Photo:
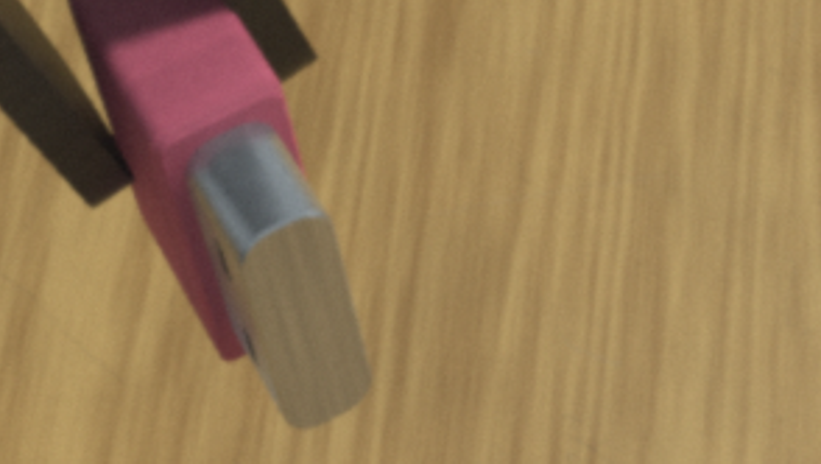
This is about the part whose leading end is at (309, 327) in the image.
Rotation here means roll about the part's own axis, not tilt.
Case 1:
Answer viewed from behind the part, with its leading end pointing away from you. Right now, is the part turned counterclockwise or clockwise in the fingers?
counterclockwise

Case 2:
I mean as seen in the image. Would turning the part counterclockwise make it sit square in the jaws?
yes
